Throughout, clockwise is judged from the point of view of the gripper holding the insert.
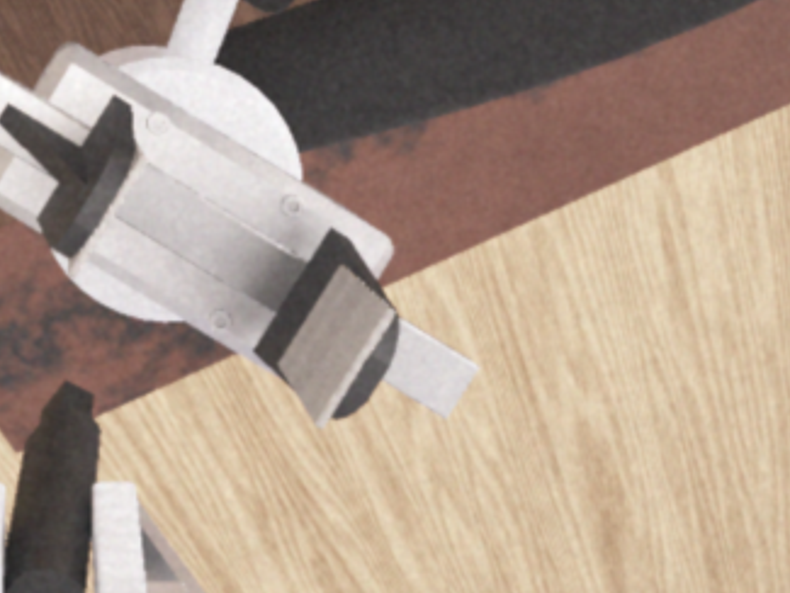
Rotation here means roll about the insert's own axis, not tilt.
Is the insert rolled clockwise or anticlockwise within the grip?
Clockwise
